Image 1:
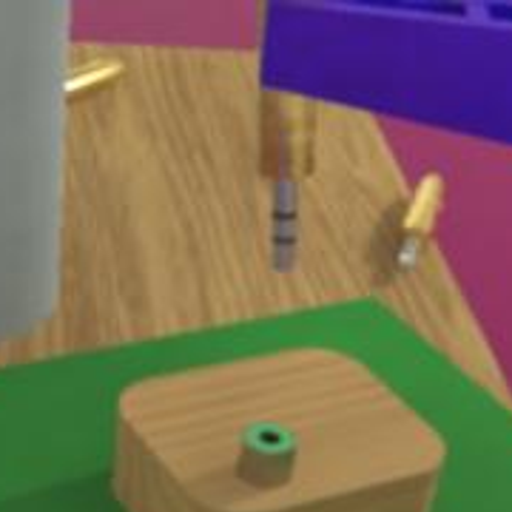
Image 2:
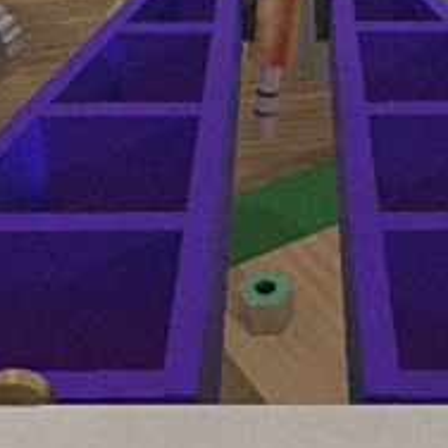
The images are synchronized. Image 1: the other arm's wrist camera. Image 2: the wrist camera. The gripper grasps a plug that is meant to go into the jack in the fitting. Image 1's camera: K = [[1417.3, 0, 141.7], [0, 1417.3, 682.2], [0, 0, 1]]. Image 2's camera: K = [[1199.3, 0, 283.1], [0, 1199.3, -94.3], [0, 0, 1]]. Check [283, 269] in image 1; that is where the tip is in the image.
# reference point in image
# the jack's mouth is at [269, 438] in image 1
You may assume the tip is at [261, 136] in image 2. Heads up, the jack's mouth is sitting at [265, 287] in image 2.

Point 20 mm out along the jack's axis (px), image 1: [288, 325]
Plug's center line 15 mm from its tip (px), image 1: [285, 163]
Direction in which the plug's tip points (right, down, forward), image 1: [0.04, 0.81, 0.59]
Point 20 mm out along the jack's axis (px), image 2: [263, 190]
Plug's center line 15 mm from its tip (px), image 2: [272, 51]
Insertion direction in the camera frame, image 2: [0.01, 0.92, 0.40]
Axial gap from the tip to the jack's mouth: 29 mm
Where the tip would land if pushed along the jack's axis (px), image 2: [264, 279]
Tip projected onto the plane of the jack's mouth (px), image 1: [256, 437]
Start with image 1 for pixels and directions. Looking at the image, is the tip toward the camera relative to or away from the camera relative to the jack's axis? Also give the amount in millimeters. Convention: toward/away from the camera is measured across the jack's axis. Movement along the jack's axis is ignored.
0 mm
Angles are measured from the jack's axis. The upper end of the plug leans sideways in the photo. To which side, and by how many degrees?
Left, 8°
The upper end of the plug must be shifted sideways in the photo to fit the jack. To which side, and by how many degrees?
Right, 8°
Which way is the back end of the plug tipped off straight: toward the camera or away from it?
The back end is tipped away from the camera.
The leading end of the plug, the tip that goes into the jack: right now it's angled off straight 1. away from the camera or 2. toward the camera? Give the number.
2
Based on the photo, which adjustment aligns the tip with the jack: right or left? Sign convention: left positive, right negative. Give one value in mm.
-2
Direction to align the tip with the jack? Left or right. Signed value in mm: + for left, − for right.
-2
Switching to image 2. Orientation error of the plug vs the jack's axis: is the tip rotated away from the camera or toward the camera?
Toward
